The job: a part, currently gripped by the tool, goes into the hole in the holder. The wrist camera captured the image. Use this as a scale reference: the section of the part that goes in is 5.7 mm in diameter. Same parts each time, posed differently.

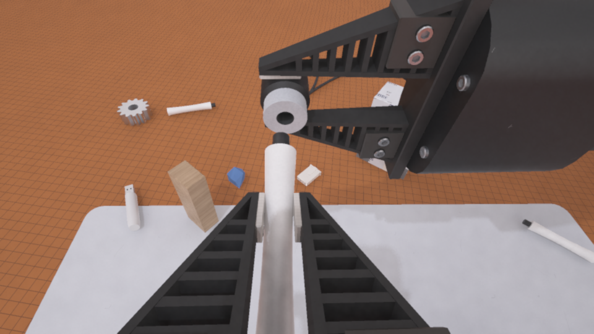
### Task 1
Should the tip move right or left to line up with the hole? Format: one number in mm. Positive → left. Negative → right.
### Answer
-1.5
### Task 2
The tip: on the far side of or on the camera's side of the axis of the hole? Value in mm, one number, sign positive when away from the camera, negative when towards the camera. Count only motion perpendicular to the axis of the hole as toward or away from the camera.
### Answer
-1.2
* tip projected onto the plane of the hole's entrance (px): (281, 116)
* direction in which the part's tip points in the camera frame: [0.00, -0.87, 0.49]

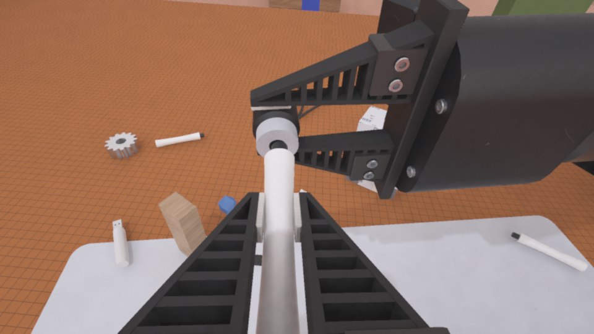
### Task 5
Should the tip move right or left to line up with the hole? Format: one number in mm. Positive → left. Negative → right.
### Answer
0.7
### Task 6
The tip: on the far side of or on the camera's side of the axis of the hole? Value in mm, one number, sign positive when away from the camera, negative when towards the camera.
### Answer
-4.6
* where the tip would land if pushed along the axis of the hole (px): (278, 136)
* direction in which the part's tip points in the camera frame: [-0.04, -0.72, 0.69]

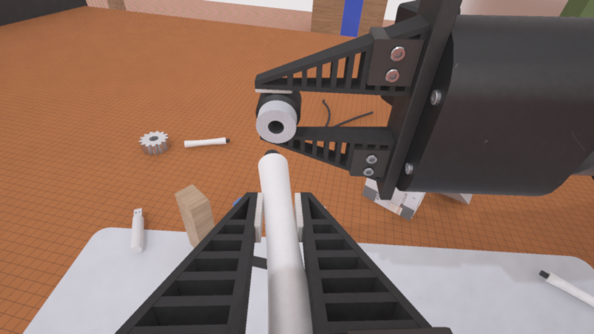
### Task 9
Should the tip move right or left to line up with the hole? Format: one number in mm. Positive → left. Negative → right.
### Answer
0.3
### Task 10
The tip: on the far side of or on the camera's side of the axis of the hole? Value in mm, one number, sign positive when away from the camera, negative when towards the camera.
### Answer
1.6
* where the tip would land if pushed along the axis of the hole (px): (276, 130)
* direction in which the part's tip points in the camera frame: [-0.14, -0.59, 0.80]

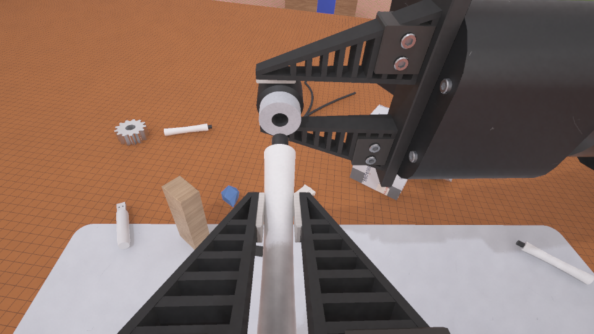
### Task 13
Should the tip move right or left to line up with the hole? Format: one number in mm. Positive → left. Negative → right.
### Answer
0.1
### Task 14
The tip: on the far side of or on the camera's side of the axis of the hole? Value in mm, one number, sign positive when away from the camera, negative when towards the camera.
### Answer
-2.7
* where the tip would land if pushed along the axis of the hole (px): (280, 114)
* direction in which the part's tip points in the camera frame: [-0.02, -0.85, 0.53]

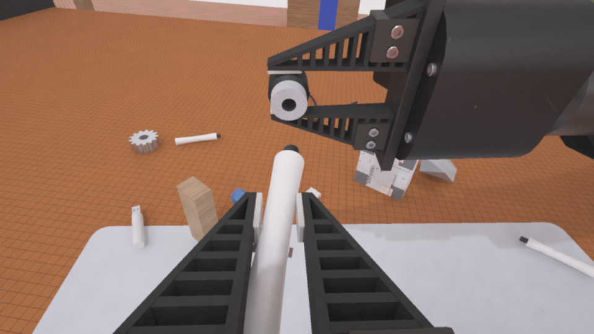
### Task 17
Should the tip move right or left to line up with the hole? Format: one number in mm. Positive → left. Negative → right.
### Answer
0.3
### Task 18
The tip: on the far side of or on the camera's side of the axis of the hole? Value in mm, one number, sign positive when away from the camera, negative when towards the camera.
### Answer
0.0
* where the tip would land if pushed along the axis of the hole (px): (289, 105)
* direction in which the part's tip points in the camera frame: [0.11, -0.67, 0.73]

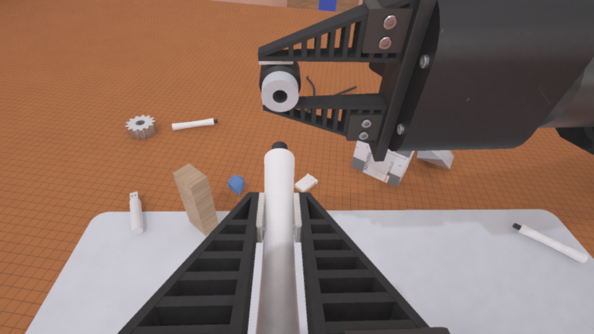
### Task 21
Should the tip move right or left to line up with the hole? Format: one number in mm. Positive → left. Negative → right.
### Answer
0.0
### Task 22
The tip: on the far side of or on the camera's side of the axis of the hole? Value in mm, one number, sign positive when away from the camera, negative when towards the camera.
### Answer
0.0
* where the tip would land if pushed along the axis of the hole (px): (280, 96)
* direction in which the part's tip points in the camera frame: [-0.04, -0.72, 0.69]

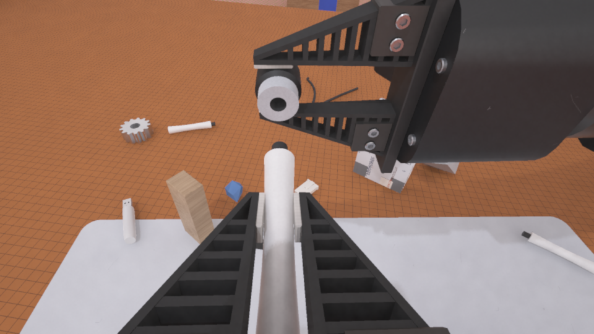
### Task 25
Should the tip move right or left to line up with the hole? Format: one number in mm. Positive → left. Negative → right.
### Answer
0.7
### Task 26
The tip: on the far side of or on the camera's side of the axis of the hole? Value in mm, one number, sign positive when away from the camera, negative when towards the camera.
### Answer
5.1
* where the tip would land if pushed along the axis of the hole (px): (279, 115)
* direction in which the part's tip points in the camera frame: [-0.04, -0.72, 0.69]

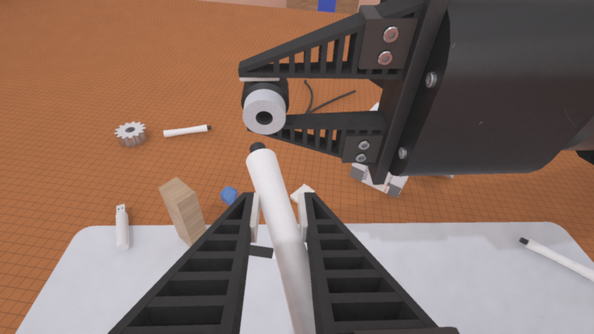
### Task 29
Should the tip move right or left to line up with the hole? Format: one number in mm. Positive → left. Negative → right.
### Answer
-1.7
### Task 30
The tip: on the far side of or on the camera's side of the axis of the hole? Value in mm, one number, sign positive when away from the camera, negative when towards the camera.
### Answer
2.9
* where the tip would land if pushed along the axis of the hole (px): (259, 123)
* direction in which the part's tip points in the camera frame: [-0.30, -0.71, 0.64]
